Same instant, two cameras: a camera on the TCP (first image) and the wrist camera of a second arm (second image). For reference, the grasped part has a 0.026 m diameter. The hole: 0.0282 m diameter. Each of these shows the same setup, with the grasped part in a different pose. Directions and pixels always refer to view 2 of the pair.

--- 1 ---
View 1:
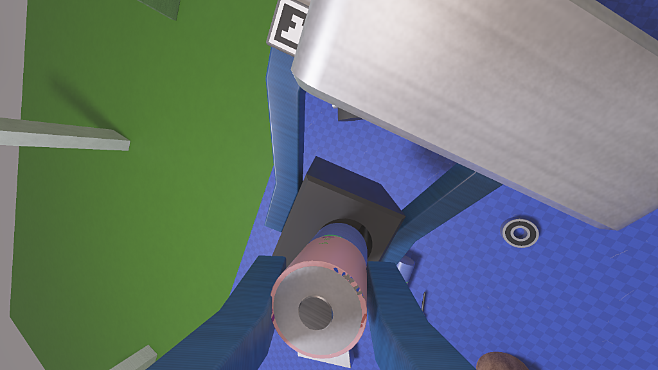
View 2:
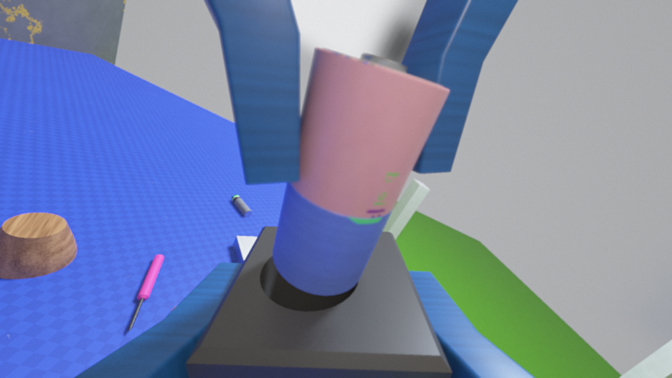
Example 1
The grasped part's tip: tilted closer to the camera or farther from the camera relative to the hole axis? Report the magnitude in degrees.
9 deg farther
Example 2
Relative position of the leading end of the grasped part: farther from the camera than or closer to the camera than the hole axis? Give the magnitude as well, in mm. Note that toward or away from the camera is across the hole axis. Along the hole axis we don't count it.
1 mm farther
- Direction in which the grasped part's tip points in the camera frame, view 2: [-0.27, 0.84, 0.47]

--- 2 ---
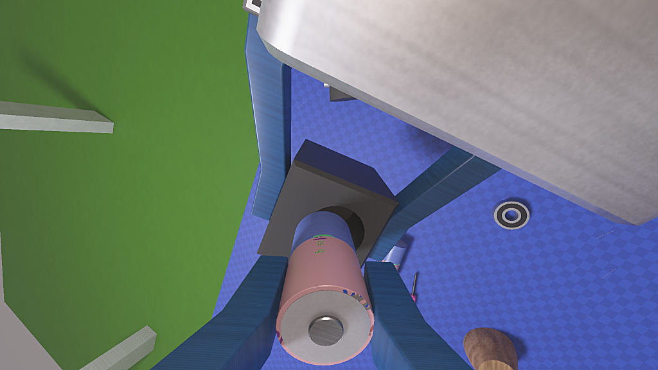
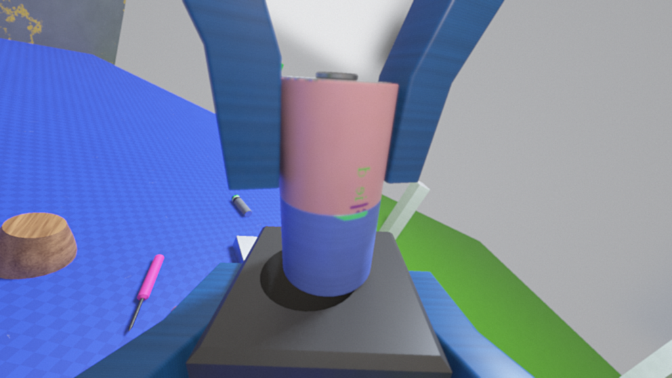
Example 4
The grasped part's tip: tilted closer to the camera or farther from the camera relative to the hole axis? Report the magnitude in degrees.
4 deg farther
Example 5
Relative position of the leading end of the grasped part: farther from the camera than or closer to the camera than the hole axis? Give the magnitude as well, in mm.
3 mm farther
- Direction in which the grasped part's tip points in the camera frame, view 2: [-0.06, 0.91, 0.42]

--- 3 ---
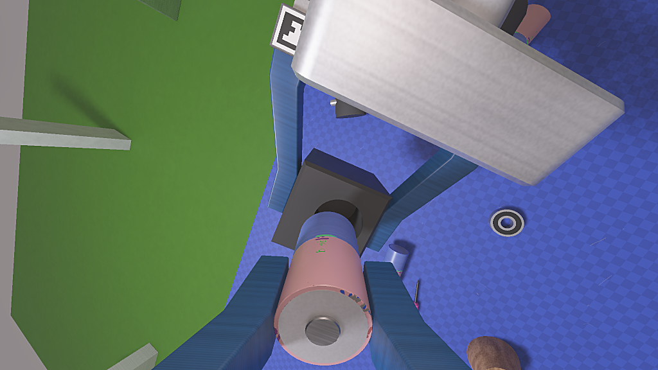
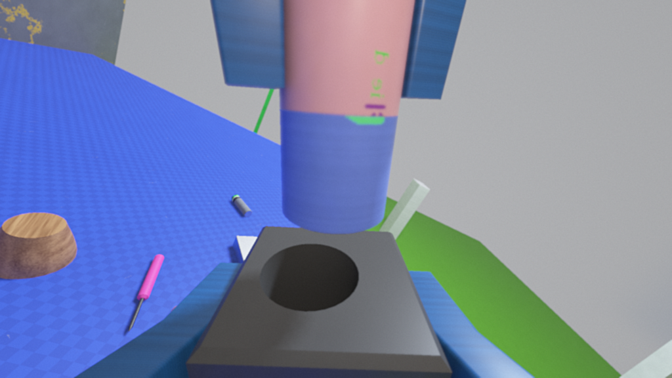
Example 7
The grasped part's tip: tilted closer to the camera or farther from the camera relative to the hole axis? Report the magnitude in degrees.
0 deg
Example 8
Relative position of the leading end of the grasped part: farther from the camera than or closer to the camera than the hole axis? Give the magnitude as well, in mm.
0 mm
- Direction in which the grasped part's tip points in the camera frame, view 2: [-0.06, 0.93, 0.35]

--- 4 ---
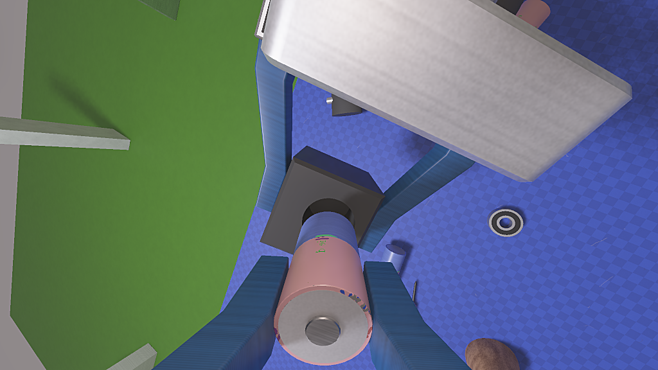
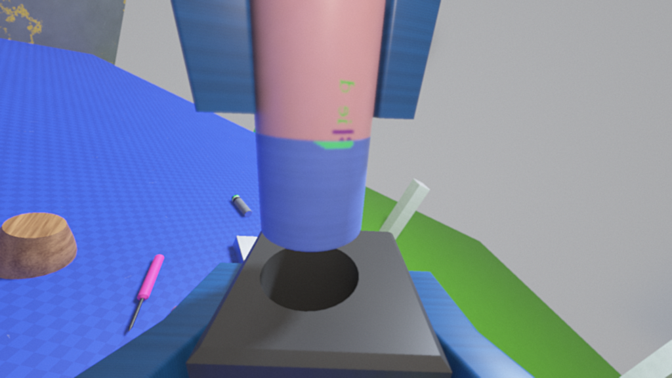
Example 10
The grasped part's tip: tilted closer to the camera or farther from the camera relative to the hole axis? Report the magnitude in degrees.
0 deg
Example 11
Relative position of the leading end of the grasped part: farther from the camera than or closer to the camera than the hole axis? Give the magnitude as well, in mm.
0 mm
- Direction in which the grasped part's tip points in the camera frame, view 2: [-0.06, 0.93, 0.35]

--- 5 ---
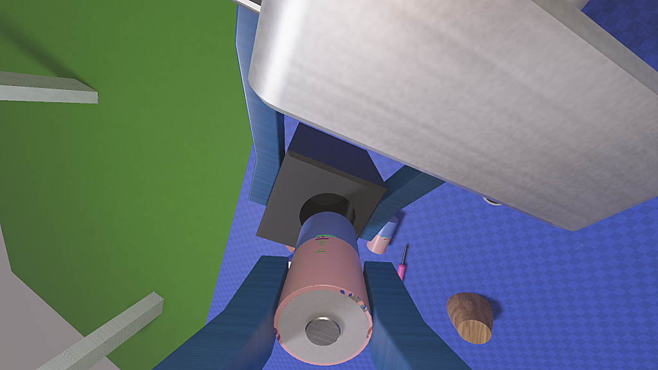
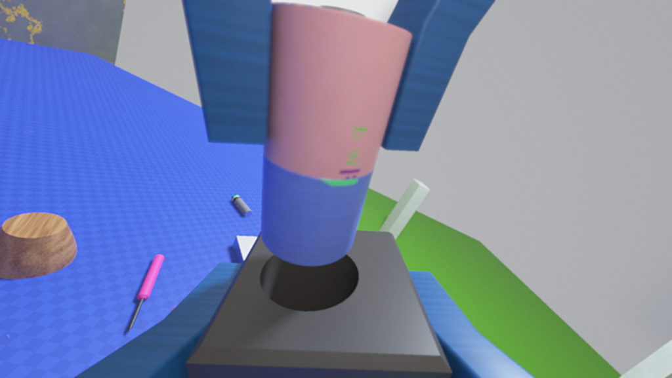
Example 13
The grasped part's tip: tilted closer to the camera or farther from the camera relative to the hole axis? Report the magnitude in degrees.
10 deg farther
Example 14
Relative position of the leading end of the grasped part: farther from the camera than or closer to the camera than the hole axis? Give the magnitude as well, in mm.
3 mm farther
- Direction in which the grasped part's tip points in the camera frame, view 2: [-0.18, 0.85, 0.49]

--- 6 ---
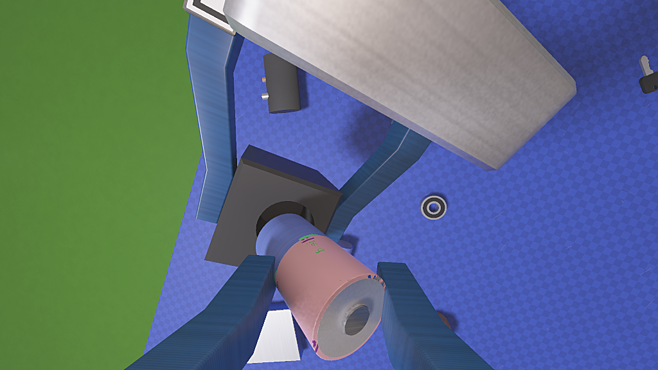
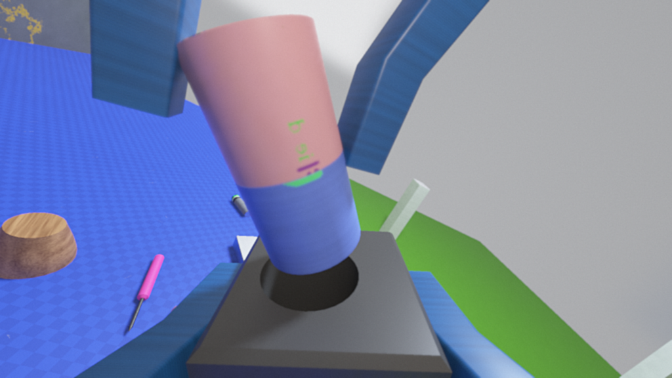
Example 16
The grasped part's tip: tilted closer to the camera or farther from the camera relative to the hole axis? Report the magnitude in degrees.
6 deg farther
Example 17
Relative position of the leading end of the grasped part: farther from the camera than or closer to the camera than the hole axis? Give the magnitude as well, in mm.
2 mm farther
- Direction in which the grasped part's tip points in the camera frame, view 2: [0.22, 0.87, 0.45]
